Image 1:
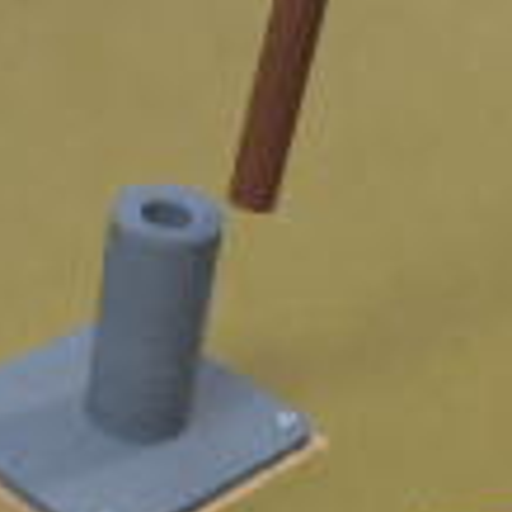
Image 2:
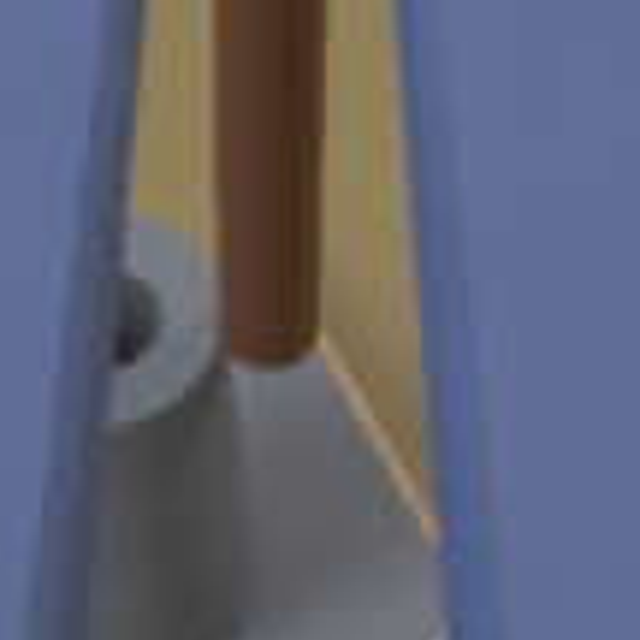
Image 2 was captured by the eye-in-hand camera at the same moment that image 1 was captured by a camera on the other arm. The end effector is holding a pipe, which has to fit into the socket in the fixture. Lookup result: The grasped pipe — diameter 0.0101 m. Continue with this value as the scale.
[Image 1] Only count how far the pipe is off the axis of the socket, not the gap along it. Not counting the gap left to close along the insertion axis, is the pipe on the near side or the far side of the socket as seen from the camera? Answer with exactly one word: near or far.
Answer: far
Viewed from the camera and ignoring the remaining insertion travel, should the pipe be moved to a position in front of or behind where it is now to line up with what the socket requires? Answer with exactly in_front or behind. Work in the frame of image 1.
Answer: in_front
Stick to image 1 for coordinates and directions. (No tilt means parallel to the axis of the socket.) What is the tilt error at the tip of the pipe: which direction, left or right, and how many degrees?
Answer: Left, 3°
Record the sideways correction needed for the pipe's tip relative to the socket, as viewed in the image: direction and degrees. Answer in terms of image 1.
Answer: Right, 3°
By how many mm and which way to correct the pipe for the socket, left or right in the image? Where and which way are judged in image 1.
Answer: 16.4 mm left
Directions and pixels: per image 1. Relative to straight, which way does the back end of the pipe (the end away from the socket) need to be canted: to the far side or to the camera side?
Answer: Camera side
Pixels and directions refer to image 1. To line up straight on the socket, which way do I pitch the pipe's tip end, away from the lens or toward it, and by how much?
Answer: Away from the lens, 3°
